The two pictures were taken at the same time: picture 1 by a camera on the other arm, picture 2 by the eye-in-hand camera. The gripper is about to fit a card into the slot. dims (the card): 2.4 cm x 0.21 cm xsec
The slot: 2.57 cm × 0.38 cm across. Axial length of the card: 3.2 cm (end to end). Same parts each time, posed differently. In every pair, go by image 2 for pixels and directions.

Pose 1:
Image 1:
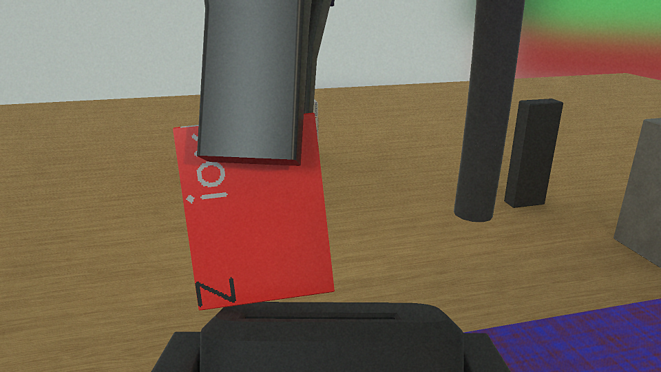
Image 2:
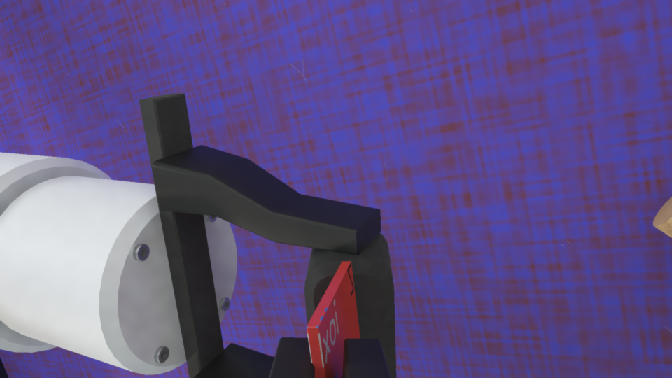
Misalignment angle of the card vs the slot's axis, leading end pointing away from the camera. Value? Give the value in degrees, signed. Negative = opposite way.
6
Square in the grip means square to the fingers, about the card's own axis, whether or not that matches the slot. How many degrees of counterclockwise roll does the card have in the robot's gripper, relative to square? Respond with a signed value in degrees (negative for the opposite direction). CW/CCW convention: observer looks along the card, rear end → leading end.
9
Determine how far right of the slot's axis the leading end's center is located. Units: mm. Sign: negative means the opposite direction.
3
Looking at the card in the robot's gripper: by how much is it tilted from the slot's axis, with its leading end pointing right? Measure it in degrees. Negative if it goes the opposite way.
9
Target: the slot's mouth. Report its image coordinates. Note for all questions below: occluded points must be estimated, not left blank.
(336, 341)
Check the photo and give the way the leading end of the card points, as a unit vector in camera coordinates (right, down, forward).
[0.20, -0.20, 0.96]
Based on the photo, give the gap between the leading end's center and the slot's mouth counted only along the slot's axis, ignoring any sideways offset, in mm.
2 mm

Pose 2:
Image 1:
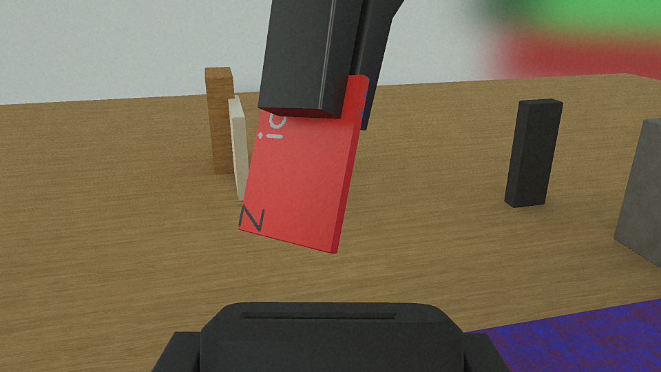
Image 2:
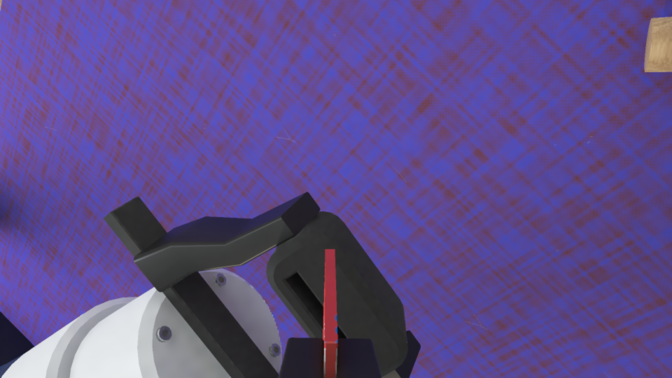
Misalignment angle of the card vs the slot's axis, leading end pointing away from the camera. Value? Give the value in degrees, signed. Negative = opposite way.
-7
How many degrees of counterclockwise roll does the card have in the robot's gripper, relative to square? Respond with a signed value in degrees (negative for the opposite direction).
0
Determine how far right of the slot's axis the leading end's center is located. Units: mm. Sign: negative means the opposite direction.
1
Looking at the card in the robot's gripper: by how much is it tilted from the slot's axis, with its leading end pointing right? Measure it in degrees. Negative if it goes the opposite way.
-8
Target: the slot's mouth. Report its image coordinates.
(320, 315)
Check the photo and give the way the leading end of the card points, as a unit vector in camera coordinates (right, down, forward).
[-0.02, -0.35, 0.94]
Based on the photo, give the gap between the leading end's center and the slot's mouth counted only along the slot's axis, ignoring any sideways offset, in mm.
12 mm

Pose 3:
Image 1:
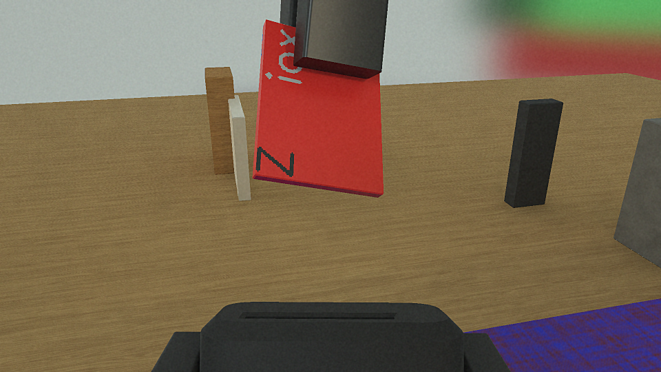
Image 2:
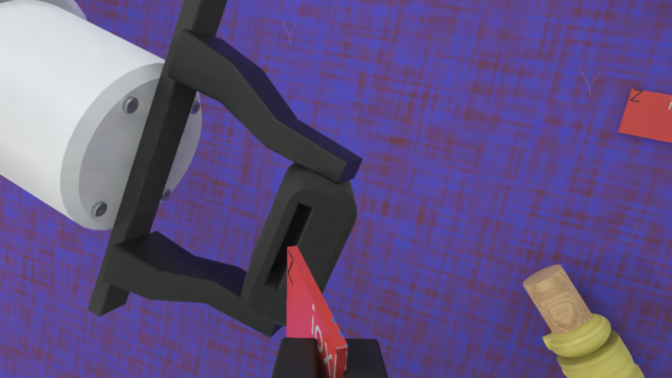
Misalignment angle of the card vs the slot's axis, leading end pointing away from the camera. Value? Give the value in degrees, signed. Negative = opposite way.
-5
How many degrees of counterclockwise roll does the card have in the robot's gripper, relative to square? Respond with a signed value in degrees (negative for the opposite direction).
-1
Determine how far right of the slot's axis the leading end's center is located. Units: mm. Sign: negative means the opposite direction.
2
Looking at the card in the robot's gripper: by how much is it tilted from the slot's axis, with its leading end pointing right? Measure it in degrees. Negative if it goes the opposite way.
-18
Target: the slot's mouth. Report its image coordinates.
(287, 248)
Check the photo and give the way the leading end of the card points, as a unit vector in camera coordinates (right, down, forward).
[-0.33, -0.41, 0.85]
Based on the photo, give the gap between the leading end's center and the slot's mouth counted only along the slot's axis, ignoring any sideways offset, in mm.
22 mm
